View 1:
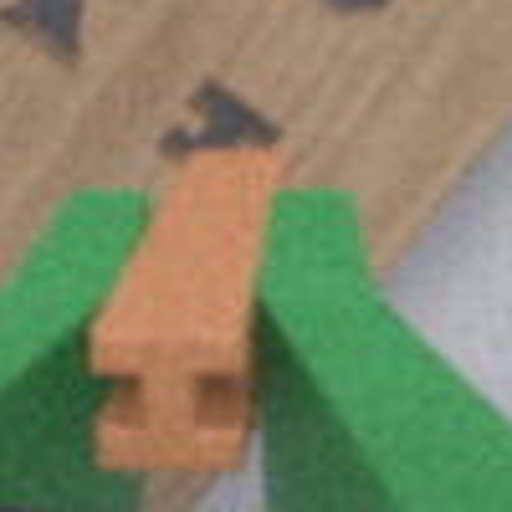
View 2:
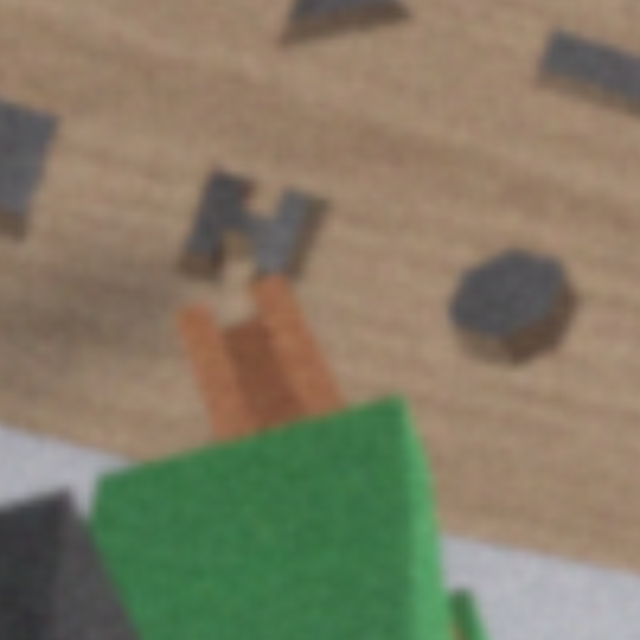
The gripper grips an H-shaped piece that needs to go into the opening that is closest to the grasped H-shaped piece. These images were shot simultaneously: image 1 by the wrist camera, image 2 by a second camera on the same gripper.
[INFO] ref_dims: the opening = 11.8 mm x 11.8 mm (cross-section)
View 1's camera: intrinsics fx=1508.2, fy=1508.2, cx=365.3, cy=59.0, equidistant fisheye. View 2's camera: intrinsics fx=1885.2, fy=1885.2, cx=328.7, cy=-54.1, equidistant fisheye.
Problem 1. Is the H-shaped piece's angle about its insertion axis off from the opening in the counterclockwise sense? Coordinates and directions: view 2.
Yes.
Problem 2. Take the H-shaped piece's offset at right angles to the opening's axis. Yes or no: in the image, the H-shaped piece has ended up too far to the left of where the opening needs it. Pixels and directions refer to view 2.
Yes
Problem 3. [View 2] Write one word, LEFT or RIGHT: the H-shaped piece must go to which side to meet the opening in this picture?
RIGHT
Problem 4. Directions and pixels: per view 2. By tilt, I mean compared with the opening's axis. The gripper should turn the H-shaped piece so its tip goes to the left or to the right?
So the tip goes to the right.
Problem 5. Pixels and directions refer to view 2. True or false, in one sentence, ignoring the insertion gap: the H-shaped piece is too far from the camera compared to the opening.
True, it is too far from the camera.
